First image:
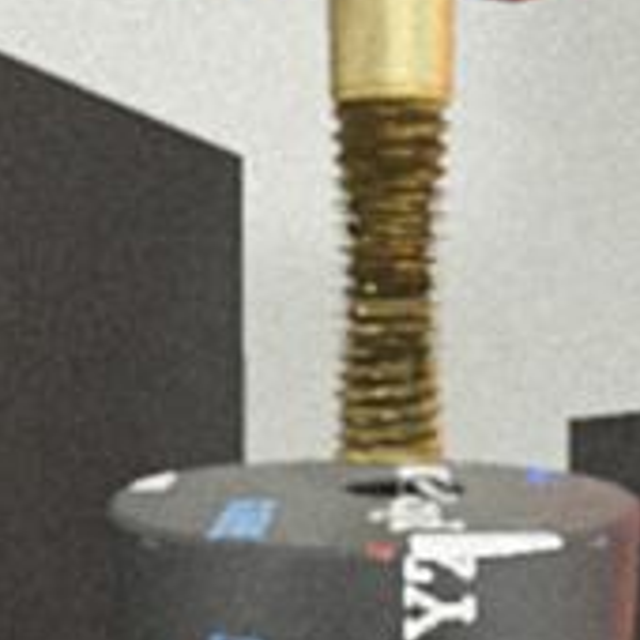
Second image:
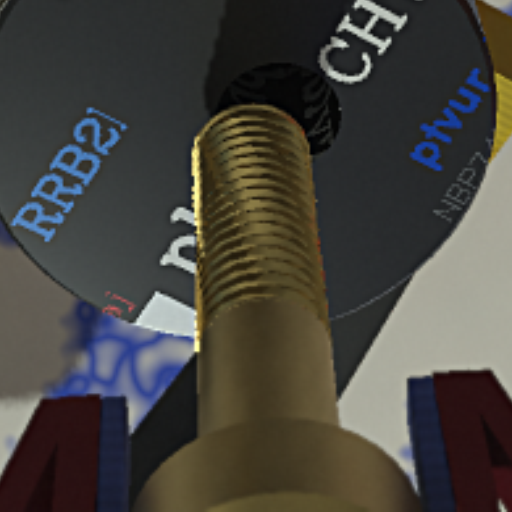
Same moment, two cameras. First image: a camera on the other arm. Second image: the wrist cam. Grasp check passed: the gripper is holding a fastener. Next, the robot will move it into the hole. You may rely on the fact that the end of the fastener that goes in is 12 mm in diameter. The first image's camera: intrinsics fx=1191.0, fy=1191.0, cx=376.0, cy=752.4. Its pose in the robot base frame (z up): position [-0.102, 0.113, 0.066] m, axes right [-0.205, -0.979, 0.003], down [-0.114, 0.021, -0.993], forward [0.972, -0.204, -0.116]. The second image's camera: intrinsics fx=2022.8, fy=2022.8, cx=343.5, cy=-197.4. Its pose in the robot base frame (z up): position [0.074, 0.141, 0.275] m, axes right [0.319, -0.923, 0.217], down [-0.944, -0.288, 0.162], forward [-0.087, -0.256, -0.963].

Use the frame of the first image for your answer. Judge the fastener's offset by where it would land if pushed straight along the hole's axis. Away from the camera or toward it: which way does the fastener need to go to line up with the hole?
away
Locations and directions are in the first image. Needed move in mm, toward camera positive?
-2.9 mm
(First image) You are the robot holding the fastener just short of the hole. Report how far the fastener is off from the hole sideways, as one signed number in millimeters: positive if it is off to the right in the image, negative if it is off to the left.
-1.6 mm
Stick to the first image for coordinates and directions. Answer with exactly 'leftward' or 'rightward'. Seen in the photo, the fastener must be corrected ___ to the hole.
rightward
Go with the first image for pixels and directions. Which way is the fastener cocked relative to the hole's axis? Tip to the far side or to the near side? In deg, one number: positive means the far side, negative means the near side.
0
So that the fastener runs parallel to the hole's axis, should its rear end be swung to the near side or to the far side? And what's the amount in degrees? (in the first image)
0°
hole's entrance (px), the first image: (404, 489)
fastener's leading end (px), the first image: (389, 458)
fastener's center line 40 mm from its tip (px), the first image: (391, 3)
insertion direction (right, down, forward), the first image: [0.00, 0.93, 0.37]
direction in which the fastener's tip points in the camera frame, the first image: [0.00, 0.93, 0.37]
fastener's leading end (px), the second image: (251, 150)
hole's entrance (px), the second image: (278, 118)
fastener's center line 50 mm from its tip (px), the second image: (273, 492)
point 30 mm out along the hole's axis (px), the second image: (293, 294)
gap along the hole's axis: 3.5 mm
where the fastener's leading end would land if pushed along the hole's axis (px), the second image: (250, 131)
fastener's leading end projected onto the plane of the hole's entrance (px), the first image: (389, 493)
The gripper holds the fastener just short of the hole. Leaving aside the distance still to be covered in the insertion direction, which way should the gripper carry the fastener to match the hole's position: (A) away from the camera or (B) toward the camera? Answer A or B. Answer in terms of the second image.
B
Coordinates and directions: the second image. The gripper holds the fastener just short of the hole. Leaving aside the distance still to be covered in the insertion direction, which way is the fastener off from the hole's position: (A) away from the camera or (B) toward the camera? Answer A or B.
A
